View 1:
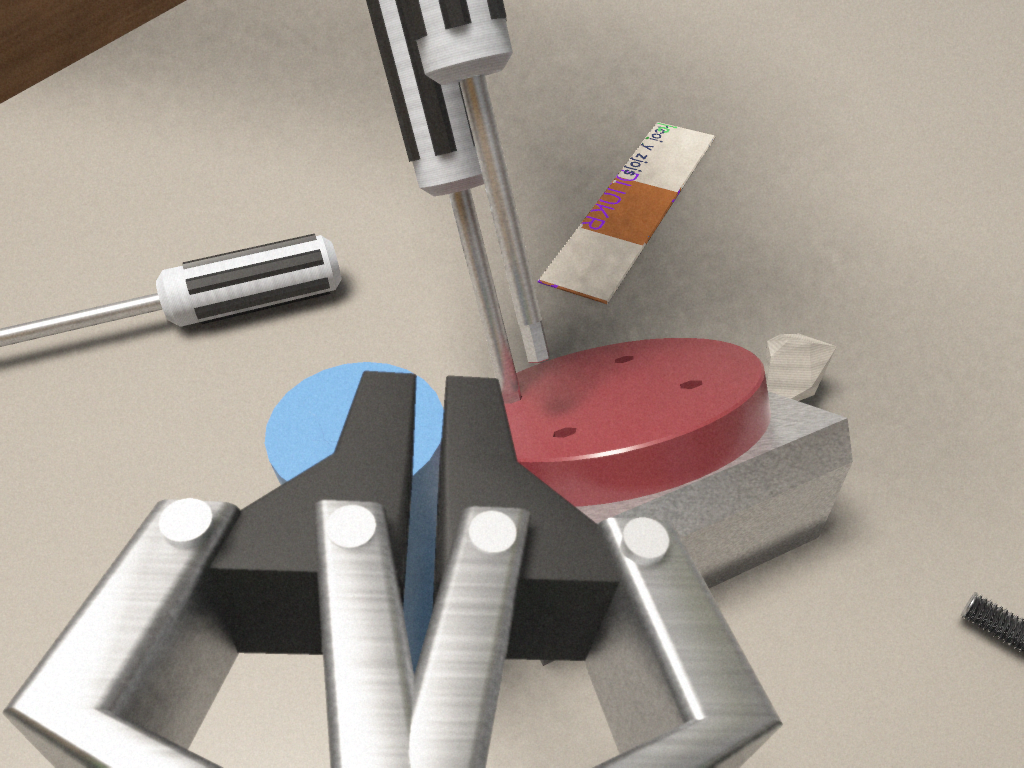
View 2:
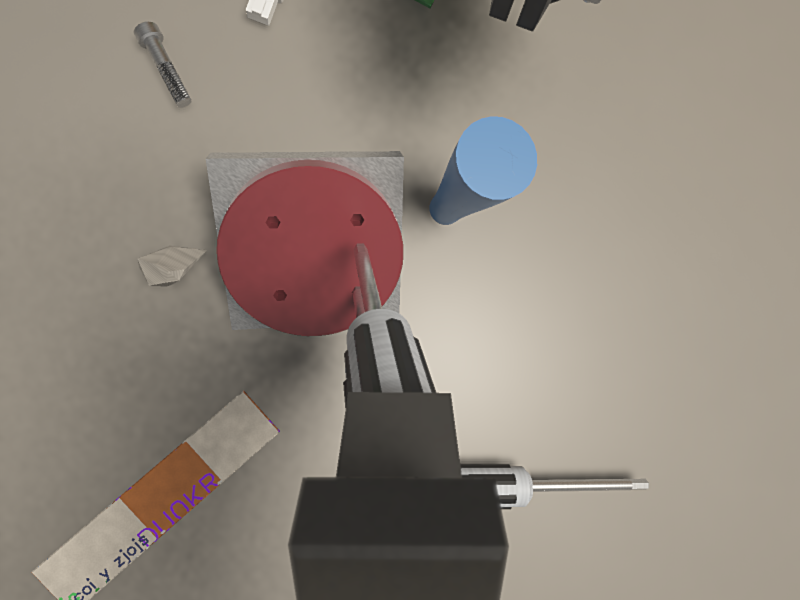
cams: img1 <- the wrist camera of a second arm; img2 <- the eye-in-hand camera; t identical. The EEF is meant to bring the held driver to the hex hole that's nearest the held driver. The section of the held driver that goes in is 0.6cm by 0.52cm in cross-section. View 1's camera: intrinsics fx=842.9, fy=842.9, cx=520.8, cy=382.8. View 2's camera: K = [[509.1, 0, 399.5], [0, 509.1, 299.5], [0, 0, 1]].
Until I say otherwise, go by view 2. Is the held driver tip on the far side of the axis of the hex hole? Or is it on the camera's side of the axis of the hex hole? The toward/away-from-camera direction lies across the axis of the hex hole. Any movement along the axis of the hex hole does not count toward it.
Far side
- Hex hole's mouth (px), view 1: (564, 432)
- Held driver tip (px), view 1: (539, 359)
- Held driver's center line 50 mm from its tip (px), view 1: (491, 157)
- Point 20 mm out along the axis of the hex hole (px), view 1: (547, 356)
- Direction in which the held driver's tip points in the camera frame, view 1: [0.23, 0.93, 0.30]
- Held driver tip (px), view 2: (360, 248)
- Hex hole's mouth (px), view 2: (357, 220)
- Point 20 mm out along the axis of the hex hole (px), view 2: (361, 236)
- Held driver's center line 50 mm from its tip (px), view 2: (372, 305)
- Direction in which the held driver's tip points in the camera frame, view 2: [-0.15, -0.47, 0.87]
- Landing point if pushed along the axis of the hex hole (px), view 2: (356, 233)
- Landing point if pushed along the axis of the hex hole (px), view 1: (554, 425)
